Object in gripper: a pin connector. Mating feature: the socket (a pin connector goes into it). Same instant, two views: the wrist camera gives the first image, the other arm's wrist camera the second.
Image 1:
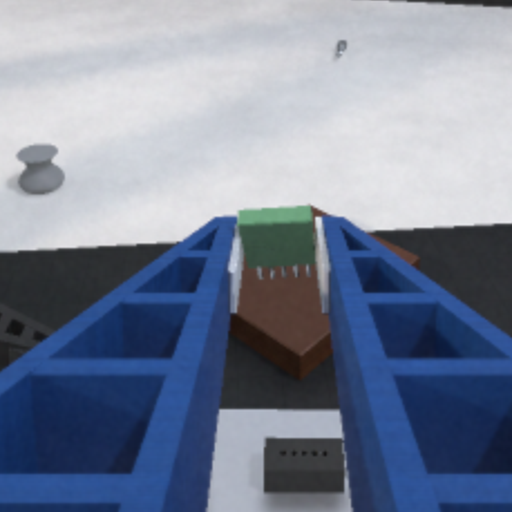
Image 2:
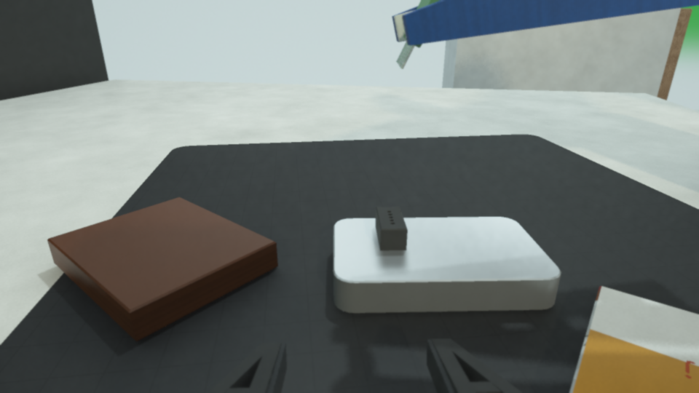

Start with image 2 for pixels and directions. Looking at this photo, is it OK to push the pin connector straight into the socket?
No. Swing the pin connector's upper end 25 degrees left, pivoting on its bottom. Shift the pin connector 0.7 mm left and 4.9 mm away from the camera. Then slide it straight in.
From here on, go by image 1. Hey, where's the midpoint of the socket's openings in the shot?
(303, 452)
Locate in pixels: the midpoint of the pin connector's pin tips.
(284, 275)
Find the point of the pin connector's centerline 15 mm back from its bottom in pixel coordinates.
(278, 240)
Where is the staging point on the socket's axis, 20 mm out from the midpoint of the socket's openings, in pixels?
(305, 393)
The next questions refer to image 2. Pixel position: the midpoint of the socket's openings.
(390, 217)
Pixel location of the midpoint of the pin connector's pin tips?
(399, 65)
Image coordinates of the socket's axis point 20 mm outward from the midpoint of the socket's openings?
(393, 165)
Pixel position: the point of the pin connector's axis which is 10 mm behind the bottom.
(415, 34)
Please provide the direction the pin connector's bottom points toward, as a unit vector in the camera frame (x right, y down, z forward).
[-0.42, 0.81, 0.41]
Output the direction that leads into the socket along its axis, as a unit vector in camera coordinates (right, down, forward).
[0.00, 0.92, 0.38]
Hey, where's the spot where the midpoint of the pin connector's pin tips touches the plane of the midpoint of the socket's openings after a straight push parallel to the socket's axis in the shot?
(392, 223)
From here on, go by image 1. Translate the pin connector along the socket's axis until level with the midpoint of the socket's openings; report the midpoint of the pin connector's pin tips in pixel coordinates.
(284, 452)
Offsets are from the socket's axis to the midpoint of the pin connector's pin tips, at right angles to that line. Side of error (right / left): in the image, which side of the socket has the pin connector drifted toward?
Left
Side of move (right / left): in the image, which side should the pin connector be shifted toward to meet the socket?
Right
